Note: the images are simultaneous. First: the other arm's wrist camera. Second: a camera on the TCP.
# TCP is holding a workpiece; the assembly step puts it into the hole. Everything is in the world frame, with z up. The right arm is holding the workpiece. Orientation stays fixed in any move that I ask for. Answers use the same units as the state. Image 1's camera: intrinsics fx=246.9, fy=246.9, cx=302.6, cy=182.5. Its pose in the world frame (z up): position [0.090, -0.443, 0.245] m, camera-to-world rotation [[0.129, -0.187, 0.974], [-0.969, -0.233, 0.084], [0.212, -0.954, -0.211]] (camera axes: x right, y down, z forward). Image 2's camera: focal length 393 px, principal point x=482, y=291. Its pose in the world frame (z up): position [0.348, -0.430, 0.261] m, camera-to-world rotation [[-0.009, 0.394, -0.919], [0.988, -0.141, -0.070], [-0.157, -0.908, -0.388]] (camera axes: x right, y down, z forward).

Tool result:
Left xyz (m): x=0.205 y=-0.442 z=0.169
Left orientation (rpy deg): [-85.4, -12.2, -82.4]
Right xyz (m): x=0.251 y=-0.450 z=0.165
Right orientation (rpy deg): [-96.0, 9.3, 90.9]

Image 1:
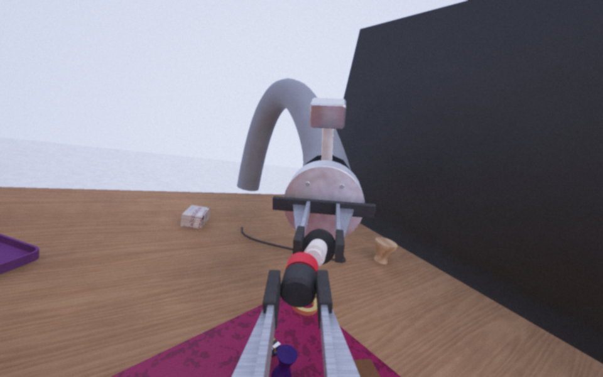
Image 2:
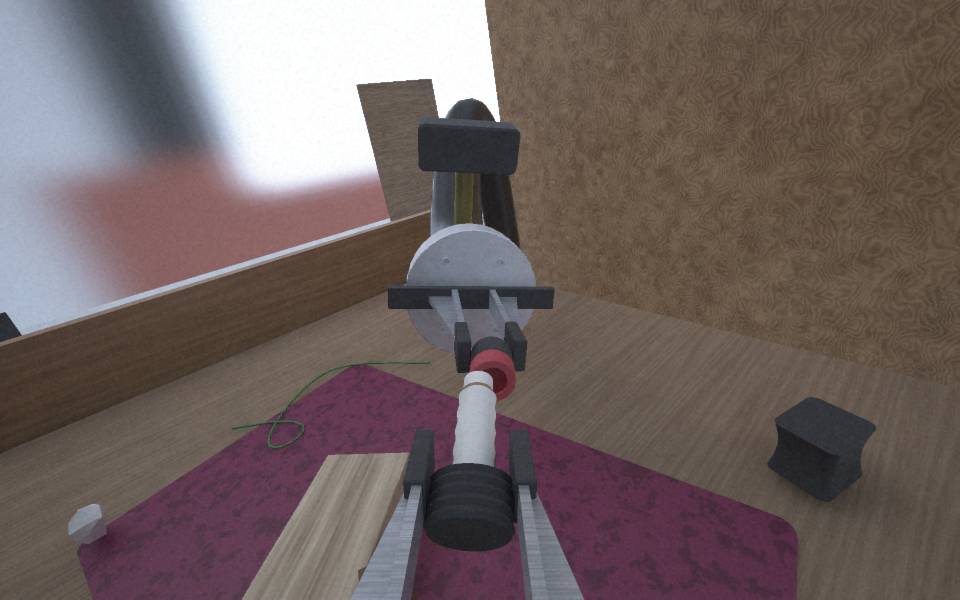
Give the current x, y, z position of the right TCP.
x=0.251 y=-0.450 z=0.165
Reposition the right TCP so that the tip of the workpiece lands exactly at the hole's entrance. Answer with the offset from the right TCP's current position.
x=-0.003 y=0.005 z=-0.004
